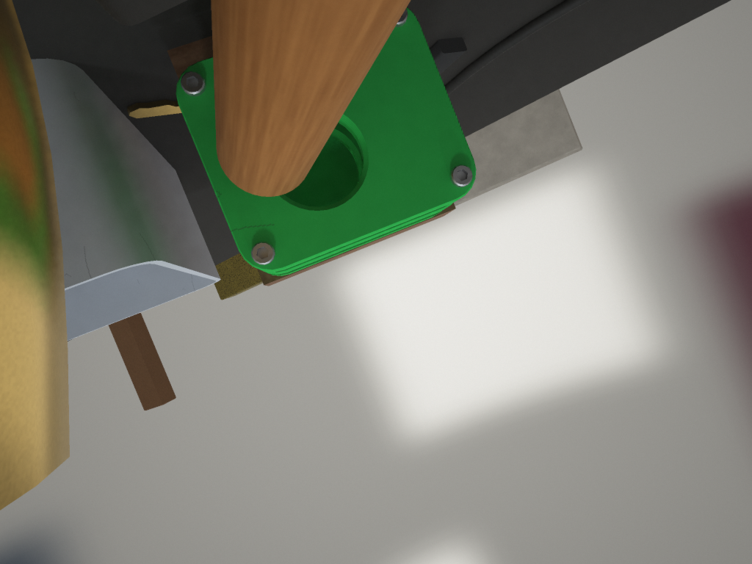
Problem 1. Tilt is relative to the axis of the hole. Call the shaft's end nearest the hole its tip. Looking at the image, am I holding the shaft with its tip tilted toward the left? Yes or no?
Yes

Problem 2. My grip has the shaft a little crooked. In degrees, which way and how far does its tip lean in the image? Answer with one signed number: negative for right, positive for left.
11°

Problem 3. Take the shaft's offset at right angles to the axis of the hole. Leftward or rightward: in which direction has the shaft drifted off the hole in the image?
Leftward
